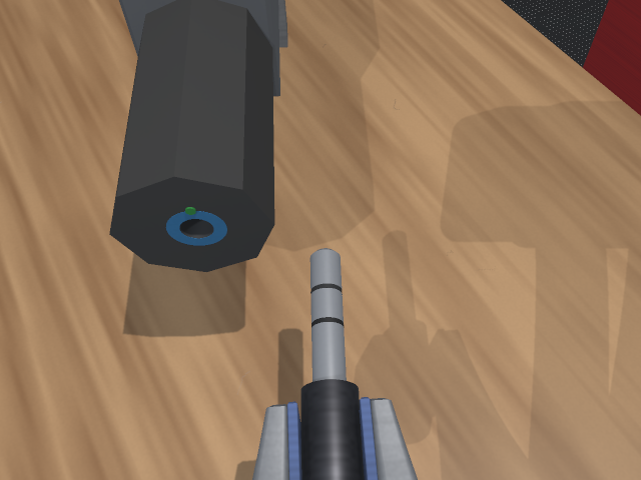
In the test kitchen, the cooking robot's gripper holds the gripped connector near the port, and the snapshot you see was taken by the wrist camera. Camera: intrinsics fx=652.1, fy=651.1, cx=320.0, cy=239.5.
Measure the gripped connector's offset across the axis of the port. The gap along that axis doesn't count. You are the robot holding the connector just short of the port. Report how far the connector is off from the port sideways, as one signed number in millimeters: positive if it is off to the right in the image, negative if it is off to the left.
+26.0 mm
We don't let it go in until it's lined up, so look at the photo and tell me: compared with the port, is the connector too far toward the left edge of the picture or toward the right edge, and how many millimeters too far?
Toward the right edge, 26.0 mm
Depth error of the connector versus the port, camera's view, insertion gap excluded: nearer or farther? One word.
farther
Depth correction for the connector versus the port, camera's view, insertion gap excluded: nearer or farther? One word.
nearer
